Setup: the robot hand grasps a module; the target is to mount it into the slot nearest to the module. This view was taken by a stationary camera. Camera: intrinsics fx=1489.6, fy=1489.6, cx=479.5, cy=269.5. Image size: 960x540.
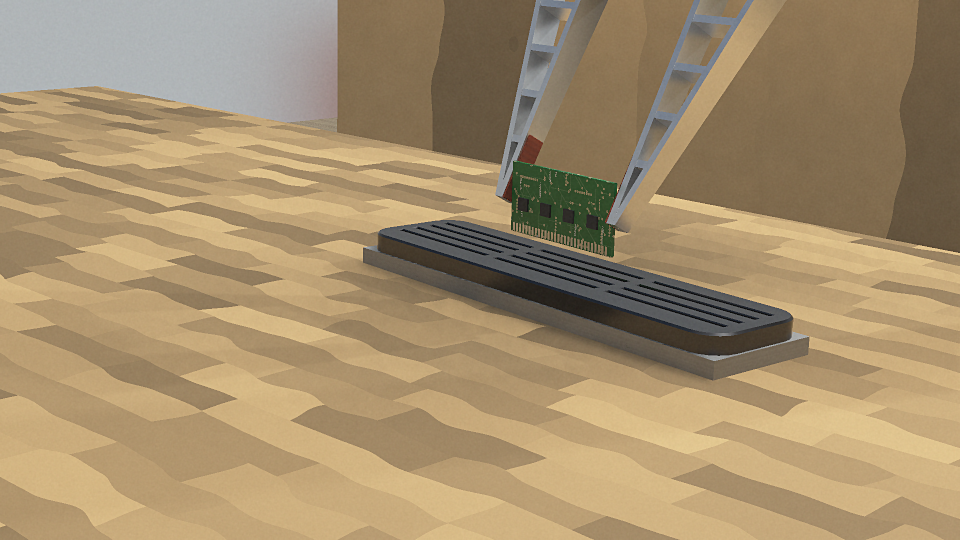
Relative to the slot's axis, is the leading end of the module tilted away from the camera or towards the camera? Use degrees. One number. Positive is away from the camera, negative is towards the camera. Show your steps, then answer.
If it were straight, the module would be seen about 77° from end-on
It's seen about 77° from end-on
Its back end leans 77 - 77 = 0°
=> 0
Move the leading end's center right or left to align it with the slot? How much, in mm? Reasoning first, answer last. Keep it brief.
Leading end at x=560, y=243, slot at x=559, y=269
Gap along the axis ≈ 11.1 mm
Pushed straight in, it lands at x=559, y=269
Its miss has a component of 0.0 px right
Scale that way ≈ 2.4 px/mm
Offset = 0.0 / 2.4 = 0.0 mm
=> 0.0 mm
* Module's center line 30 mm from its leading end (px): x=563, y=172
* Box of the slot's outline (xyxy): [509, 254, 613, 284]
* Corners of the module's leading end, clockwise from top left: x=512, y=230, x=515, y=230, x=611, y=256, x=609, y=257
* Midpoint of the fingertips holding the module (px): x=558, y=213
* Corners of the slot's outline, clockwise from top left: x=509, y=255, x=513, y=254, x=613, y=283, x=608, y=284
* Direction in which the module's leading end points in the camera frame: [-0.03, 0.97, 0.24]
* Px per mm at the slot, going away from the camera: 0.6
